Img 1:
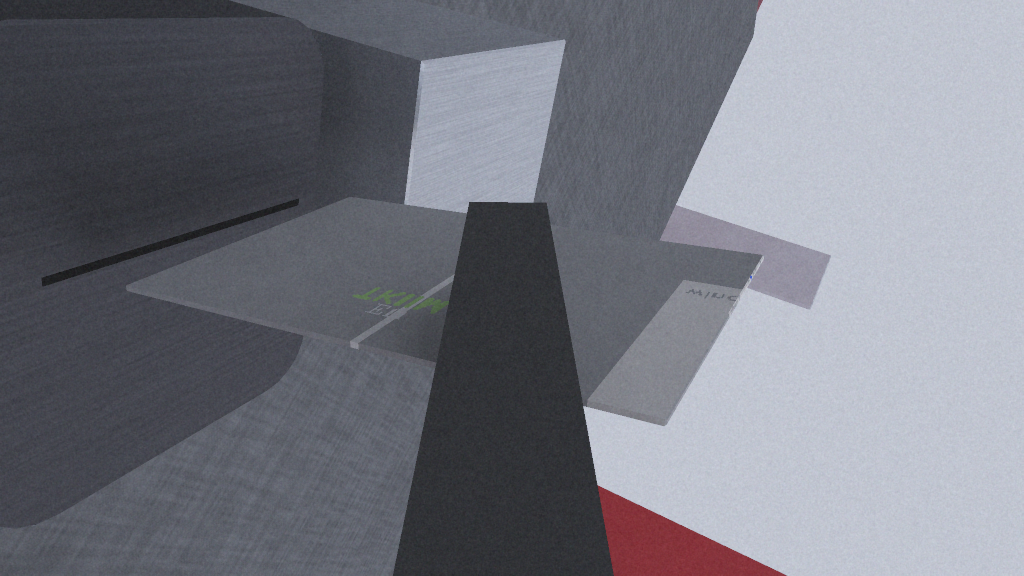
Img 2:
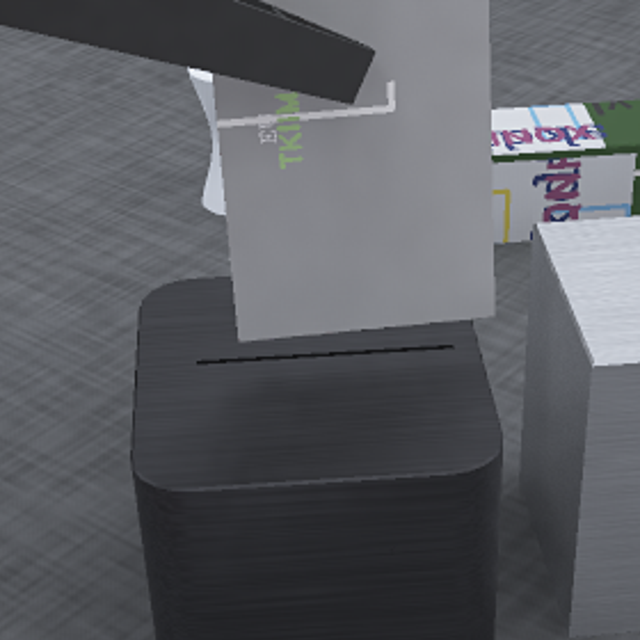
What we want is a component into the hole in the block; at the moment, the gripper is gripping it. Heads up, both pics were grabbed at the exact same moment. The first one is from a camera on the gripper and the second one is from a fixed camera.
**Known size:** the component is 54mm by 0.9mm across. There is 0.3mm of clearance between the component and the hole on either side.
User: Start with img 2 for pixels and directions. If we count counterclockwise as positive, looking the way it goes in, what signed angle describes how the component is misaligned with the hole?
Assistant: 2.9°

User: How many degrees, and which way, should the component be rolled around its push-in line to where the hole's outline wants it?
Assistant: 2.9° clockwise.

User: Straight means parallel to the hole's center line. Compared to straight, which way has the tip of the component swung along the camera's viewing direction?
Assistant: Toward the camera

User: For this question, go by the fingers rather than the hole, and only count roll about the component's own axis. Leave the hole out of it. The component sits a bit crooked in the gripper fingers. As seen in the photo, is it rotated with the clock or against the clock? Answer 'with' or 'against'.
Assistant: with

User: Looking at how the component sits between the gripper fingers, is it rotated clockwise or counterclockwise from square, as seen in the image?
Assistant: Clockwise

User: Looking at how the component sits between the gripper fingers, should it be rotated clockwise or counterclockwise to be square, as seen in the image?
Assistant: Counterclockwise

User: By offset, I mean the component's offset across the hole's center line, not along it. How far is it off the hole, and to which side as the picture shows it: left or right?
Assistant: 8.9 mm to the right

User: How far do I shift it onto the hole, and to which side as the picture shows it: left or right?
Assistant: 8.9 mm to the left

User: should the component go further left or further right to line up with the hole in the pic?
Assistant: further left

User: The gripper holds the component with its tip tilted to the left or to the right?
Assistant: The tip is tilted to the right.
